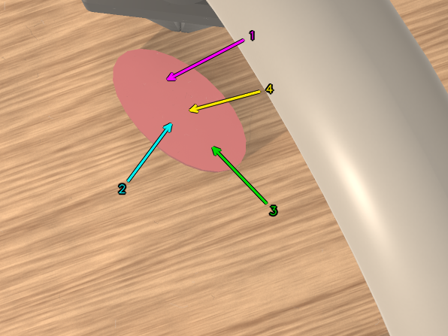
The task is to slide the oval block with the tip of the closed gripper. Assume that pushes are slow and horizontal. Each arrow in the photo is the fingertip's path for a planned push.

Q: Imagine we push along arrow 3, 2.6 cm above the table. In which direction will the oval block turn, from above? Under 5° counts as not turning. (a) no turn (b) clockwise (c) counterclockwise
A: a
